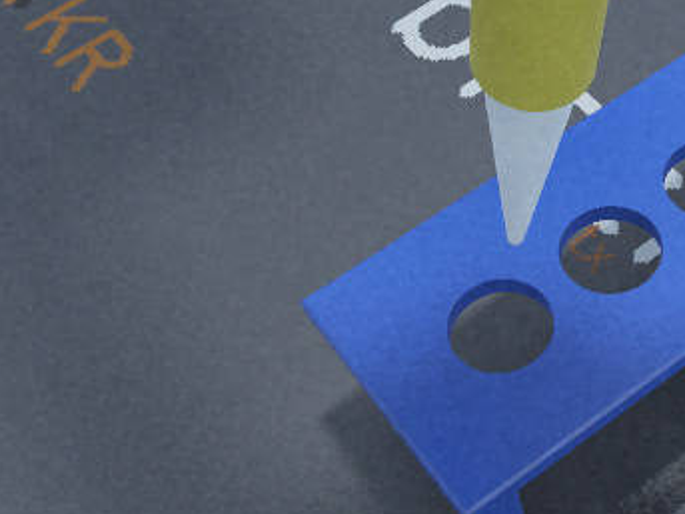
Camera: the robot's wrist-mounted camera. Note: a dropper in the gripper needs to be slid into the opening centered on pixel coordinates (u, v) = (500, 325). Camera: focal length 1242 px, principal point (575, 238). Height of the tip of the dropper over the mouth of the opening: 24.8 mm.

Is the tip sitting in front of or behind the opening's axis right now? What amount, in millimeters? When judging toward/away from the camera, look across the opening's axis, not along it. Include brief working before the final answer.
Tip at (515, 237), opening at (500, 325)
Gap along the axis ≈ 24.8 mm
Pushed straight in, it lands at (538, 373)
Its miss has a component of 55.5 px toward the viewer
Scale that way ≈ 8.63 px/mm
Offset = 55.5 / 8.63 = 6.4 mm
Final answer: 6.4 mm in front
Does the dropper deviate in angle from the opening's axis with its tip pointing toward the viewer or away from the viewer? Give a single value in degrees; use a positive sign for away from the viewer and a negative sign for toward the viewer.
8
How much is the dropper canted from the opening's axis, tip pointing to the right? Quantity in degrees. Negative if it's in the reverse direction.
-7
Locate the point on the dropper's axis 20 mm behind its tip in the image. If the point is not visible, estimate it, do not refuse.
(528, 108)
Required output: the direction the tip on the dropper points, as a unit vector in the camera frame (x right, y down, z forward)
[-0.09, 0.45, 0.89]
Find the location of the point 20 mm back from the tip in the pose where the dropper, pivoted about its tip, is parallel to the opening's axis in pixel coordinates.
(488, 81)
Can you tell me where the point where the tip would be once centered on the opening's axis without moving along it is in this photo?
(470, 183)
